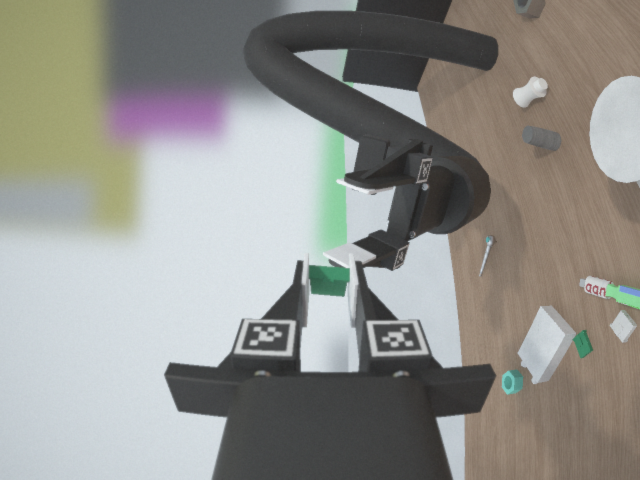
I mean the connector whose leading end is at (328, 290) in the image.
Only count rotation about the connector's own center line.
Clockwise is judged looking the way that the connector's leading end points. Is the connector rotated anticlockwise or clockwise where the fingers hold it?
clockwise
